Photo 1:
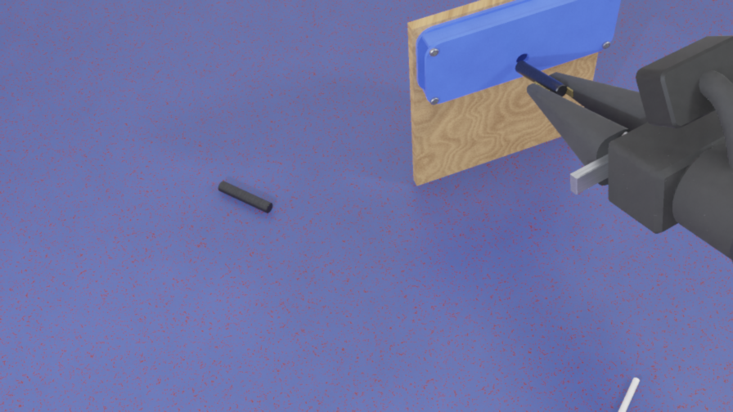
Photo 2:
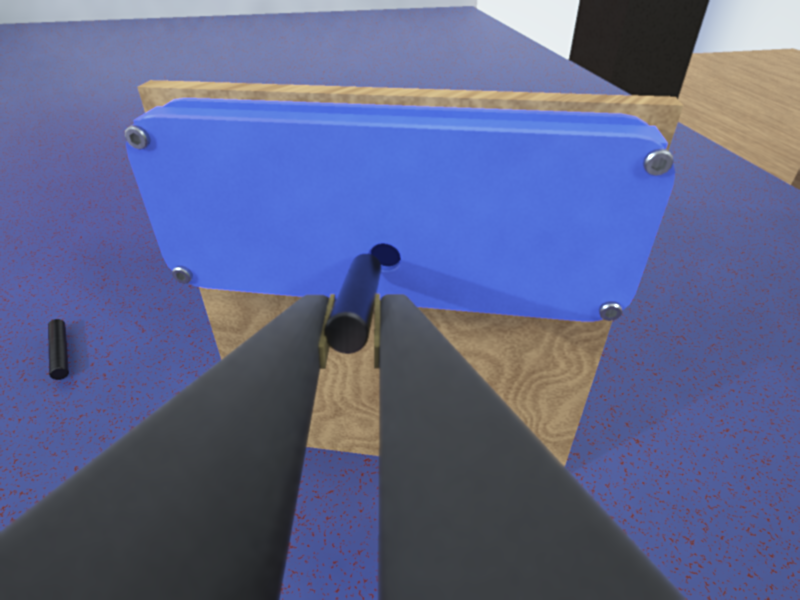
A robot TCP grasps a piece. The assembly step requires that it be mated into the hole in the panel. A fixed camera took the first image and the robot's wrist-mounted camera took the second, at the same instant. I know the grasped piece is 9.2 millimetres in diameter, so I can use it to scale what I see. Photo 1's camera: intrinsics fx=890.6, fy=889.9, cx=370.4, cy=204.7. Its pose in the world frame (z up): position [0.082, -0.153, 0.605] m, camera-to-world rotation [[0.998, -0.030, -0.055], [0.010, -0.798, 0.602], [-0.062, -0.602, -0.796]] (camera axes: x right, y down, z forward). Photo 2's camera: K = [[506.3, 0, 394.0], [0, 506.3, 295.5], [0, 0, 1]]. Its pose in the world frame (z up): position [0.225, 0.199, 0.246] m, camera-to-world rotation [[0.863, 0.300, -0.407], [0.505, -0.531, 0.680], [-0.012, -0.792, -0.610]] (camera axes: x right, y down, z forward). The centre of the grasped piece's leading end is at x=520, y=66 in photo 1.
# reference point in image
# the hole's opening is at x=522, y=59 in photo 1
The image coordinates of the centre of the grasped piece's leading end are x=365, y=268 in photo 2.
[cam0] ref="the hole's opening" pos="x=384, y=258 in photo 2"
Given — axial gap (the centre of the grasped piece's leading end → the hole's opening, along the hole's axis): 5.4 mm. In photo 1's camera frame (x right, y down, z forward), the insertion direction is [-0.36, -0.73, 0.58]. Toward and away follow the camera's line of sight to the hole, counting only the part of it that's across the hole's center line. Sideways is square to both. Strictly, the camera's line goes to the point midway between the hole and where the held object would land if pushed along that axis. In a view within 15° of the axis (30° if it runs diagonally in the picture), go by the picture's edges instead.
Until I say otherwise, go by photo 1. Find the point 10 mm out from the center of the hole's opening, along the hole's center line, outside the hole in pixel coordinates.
x=529, y=68
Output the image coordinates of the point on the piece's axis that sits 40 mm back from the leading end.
x=554, y=86
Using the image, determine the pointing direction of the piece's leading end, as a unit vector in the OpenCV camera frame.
[-0.43, -0.46, 0.78]
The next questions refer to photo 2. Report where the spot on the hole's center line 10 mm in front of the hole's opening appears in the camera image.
x=378, y=277
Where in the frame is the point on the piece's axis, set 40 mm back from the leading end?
x=350, y=318
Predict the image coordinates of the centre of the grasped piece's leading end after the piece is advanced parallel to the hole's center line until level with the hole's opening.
x=369, y=258
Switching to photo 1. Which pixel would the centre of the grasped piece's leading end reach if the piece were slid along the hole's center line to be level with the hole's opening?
x=516, y=61
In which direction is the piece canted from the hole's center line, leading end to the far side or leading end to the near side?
far side
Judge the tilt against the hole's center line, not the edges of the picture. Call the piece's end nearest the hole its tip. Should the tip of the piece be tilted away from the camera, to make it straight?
No
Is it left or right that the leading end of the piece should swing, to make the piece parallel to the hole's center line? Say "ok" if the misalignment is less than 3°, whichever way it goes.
right
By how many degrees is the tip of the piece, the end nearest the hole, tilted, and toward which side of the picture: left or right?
15° to the left
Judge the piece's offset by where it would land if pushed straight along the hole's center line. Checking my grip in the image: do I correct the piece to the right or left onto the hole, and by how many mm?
Right, 4.3 mm
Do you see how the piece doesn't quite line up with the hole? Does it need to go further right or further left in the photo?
It needs to go further right.
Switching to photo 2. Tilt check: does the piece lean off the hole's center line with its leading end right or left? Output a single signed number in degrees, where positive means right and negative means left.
-1
